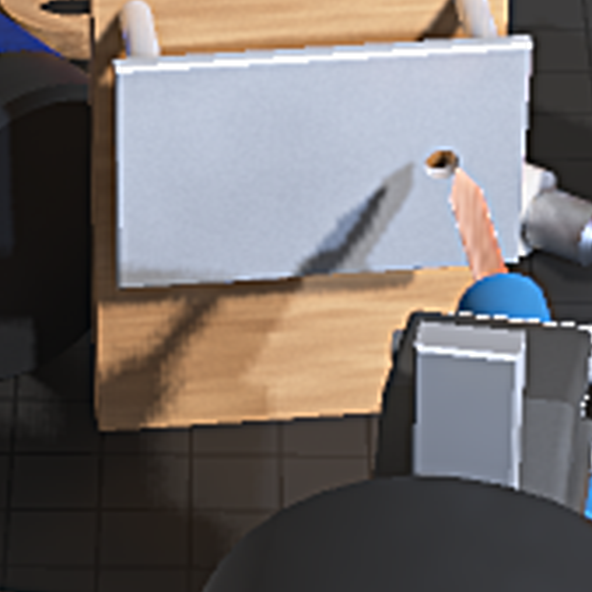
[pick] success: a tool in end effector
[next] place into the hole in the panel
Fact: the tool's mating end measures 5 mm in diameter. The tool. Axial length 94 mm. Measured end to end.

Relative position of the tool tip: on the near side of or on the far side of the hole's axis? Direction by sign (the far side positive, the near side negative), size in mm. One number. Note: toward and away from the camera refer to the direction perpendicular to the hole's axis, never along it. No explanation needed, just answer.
-8.6
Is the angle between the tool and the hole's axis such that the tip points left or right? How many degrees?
0°
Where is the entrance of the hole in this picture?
(442, 164)
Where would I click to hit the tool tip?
(458, 169)
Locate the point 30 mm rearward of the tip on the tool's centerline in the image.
(492, 284)
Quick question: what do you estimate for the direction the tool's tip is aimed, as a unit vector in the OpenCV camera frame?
[-0.14, -0.65, 0.75]
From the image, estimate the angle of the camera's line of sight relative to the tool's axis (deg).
35°
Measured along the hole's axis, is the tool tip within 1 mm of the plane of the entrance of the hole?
no
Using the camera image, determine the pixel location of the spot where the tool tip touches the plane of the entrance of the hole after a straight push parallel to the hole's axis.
(442, 116)
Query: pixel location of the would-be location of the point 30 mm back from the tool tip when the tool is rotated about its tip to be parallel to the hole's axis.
(492, 284)
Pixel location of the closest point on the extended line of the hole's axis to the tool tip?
(457, 218)
